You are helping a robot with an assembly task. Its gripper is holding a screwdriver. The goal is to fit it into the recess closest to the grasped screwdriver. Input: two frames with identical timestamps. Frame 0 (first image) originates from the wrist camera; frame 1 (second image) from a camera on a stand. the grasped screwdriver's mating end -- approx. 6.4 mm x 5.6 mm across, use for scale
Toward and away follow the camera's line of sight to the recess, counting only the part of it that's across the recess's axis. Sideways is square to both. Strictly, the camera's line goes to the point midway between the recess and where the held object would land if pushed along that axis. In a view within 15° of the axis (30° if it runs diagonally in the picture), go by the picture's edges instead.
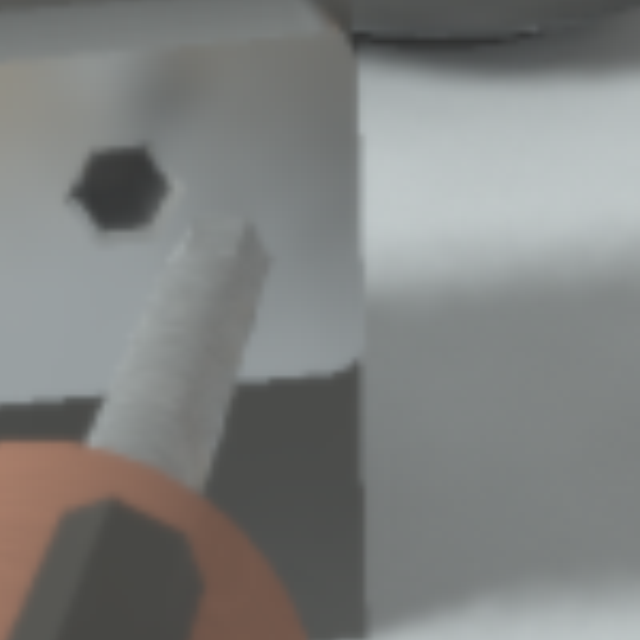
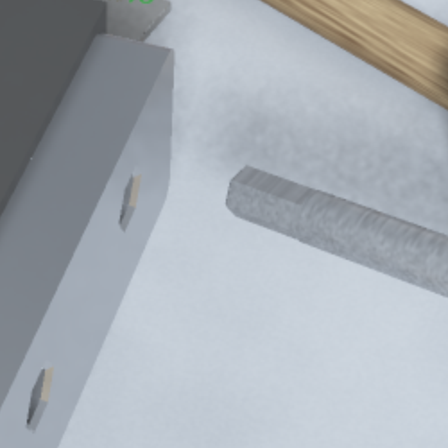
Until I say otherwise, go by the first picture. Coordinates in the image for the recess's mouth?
(124, 195)
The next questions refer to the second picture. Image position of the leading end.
(238, 190)
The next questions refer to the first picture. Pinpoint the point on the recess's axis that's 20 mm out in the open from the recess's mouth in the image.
(180, 335)
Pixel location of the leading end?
(223, 254)
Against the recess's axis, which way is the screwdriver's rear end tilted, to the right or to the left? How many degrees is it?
13° left
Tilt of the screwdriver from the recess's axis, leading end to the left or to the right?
right
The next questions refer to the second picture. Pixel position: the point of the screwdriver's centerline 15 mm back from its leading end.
(348, 230)
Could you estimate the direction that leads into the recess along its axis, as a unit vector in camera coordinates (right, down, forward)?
[-0.94, -0.23, 0.25]
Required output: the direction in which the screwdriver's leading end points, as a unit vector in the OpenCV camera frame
[-0.77, -0.29, 0.57]
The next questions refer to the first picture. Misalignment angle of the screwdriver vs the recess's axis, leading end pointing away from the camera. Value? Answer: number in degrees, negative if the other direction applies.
+16
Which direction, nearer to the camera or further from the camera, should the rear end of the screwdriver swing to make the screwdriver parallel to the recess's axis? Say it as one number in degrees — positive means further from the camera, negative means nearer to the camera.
+16
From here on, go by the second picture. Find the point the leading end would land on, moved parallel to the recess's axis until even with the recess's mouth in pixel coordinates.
(142, 166)
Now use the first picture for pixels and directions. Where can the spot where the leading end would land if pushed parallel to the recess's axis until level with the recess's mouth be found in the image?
(187, 175)
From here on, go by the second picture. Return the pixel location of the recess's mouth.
(130, 198)
